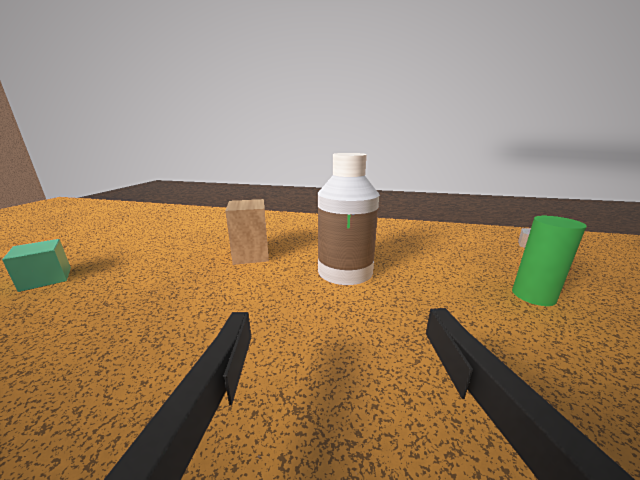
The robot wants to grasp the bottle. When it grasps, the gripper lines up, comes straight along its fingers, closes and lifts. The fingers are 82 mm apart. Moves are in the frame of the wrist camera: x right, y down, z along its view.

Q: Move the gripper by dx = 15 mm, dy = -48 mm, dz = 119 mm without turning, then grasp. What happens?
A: It's held firmly, and lifts cleanly.

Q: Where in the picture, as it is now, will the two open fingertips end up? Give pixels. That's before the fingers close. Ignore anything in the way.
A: (300, 229) and (391, 228)

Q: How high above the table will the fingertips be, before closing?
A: 47 mm
